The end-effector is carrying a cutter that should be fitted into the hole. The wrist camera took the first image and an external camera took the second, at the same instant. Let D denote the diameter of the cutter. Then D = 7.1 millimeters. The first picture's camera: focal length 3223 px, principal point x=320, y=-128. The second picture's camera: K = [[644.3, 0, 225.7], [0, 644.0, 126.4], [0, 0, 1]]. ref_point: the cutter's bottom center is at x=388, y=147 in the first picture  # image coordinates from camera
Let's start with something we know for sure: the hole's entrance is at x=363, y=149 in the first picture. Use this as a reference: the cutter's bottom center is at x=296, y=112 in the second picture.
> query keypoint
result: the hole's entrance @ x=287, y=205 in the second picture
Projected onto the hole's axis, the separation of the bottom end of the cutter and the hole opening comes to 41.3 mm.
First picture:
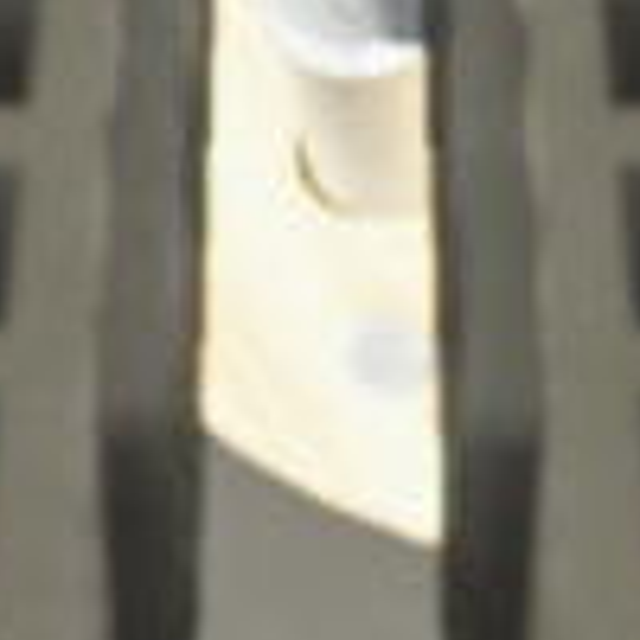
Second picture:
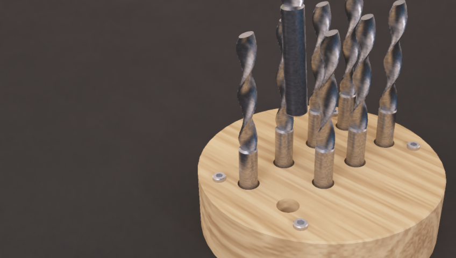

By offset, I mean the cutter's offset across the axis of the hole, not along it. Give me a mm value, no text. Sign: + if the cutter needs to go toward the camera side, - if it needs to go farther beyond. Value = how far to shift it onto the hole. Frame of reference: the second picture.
-5.6
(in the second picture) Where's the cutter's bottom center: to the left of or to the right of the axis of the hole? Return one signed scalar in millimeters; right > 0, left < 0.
2.2
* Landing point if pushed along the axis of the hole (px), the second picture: x=293, y=215
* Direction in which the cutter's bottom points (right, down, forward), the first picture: [0.05, 0.25, 0.97]
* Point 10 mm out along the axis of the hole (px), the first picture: x=365, y=123
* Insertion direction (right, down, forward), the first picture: [0.00, 0.23, 0.97]
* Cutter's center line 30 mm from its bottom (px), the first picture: x=360, y=8
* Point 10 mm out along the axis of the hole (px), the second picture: x=288, y=182
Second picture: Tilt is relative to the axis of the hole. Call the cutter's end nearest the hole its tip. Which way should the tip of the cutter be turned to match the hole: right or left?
Left
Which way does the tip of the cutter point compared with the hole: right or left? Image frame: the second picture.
Right
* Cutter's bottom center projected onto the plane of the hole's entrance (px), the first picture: x=373, y=251
